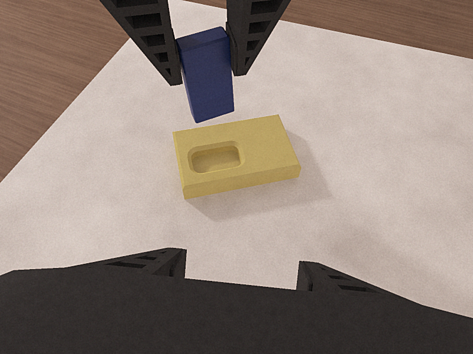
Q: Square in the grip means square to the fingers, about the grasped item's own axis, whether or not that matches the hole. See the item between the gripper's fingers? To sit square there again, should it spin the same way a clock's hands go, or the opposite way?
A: It should spin the same way as a clock's hands, by 8°.

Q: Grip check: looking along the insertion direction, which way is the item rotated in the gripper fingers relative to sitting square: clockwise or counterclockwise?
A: Counterclockwise

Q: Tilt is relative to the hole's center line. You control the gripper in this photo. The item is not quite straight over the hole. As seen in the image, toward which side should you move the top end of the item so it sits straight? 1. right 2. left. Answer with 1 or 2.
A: 1

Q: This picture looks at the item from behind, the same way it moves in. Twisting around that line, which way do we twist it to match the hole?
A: Clockwise.

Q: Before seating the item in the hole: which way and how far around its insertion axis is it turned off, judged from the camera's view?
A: counterclockwise 8°

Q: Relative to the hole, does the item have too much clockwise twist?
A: No.

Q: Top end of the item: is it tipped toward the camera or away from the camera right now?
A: toward

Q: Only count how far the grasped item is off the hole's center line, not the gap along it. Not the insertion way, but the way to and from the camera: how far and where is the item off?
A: 8.0 mm too far from the camera

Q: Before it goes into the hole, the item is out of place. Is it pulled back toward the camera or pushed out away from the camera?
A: Pushed out

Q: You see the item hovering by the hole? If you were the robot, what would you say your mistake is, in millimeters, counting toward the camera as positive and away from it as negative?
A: -8.0 mm
